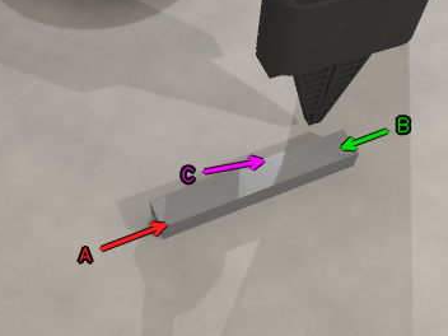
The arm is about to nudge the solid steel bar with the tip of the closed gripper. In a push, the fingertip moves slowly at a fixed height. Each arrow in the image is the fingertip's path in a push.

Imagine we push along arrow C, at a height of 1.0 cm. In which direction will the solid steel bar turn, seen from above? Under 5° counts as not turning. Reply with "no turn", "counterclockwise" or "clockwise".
no turn
